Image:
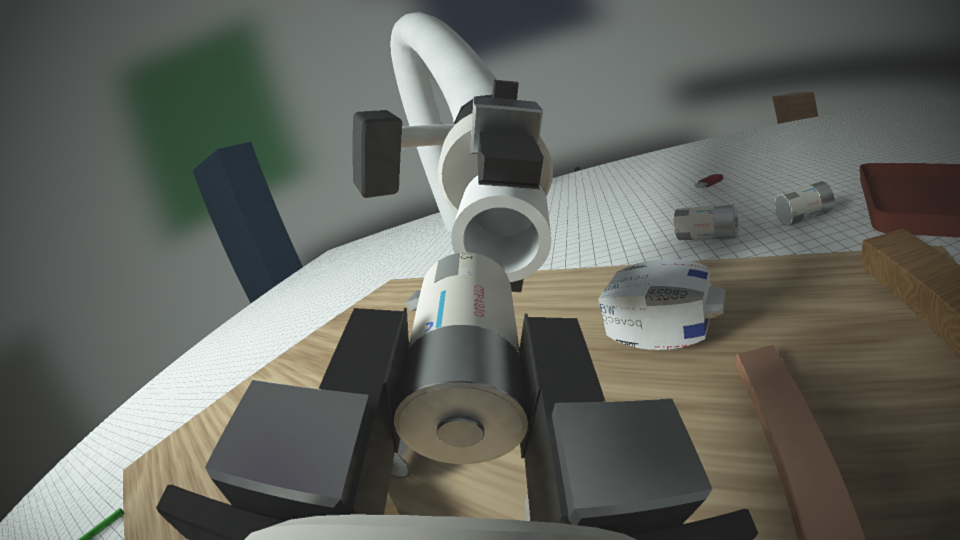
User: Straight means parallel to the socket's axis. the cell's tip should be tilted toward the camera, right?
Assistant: yes
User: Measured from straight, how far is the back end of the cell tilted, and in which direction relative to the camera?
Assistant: 7.0°, toward the camera
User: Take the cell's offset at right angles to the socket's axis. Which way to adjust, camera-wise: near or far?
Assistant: Near.
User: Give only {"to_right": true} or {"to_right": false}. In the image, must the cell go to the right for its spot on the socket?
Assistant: {"to_right": true}
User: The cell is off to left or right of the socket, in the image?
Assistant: Left
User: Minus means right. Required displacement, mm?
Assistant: -8 mm
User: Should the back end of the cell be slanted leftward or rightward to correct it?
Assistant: It should be slanted leftward.
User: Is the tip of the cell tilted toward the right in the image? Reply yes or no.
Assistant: no
